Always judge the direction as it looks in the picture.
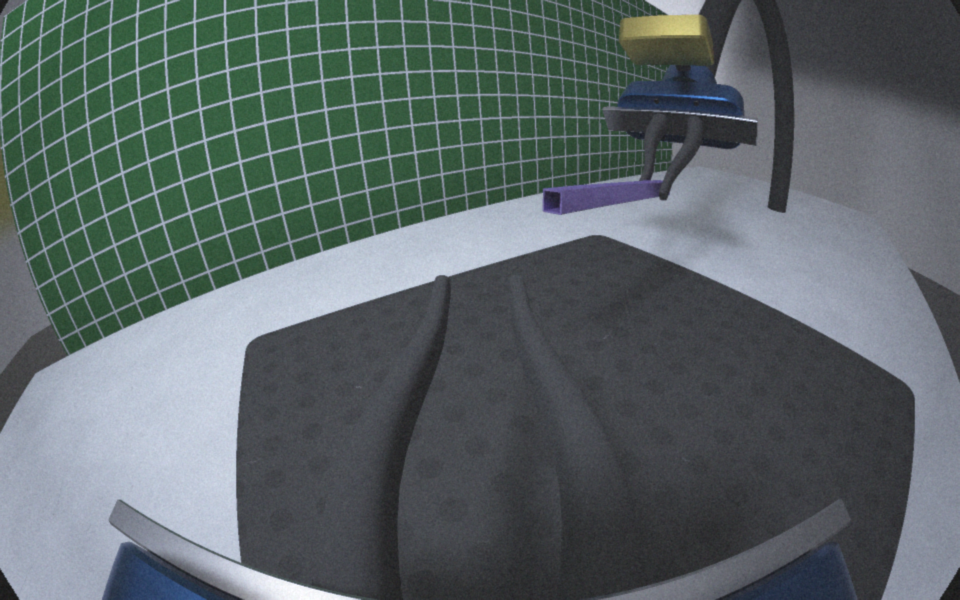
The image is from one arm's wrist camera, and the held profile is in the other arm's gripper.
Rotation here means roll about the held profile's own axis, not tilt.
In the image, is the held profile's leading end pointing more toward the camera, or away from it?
toward

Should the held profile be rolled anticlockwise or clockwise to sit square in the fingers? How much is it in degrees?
0.0 degrees
